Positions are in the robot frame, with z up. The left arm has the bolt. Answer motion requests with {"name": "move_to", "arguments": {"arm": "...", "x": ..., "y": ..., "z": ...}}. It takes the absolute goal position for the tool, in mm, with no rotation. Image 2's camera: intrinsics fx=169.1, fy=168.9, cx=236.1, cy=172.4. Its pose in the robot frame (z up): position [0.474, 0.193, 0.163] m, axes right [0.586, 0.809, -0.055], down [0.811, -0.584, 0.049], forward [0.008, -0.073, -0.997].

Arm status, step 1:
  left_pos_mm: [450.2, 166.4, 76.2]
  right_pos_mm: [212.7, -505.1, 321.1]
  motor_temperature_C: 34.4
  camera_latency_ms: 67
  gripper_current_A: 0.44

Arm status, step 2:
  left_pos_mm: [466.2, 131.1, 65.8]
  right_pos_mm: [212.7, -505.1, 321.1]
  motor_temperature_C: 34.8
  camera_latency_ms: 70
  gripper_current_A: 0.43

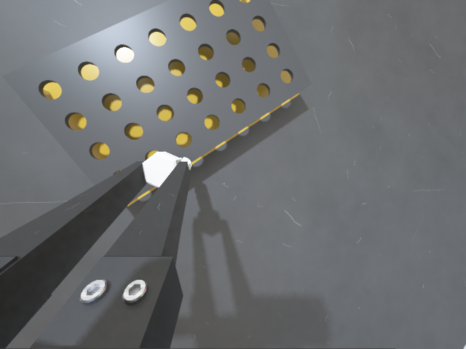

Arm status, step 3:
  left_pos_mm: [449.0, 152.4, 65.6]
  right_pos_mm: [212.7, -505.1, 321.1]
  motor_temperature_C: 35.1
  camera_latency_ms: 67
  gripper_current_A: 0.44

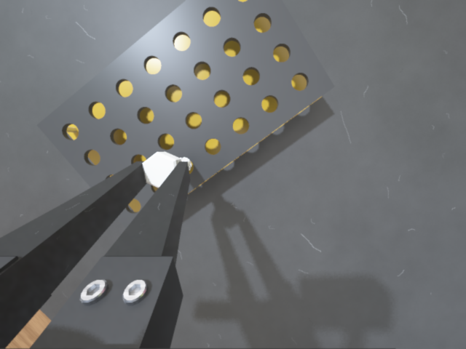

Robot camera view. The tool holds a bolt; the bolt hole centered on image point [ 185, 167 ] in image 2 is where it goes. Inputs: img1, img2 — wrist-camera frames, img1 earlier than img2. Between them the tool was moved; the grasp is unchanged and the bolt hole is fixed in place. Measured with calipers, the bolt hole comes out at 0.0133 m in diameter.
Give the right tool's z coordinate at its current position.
321.1
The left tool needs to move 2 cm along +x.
{"name": "move_to", "arguments": {"arm": "left", "x": 469.0, "y": 152.4, "z": 65.6}}
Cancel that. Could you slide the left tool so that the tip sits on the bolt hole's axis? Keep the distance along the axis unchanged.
{"name": "move_to", "arguments": {"arm": "left", "x": 450.8, "y": 151.1, "z": 65.4}}
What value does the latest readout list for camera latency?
67 ms
